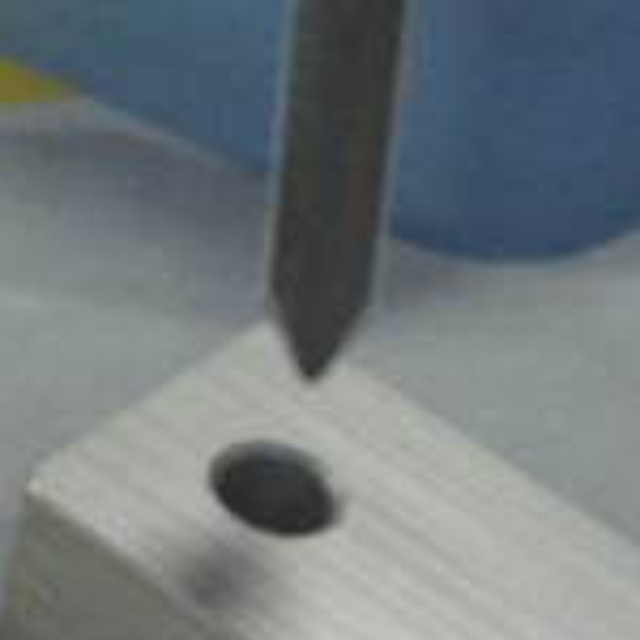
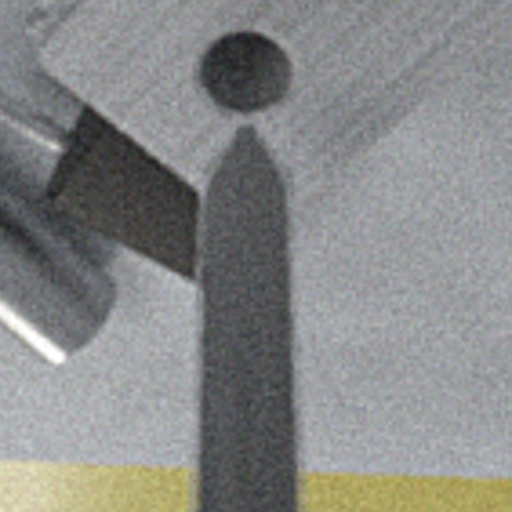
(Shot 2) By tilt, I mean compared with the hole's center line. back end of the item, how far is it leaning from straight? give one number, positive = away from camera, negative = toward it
+8.3°
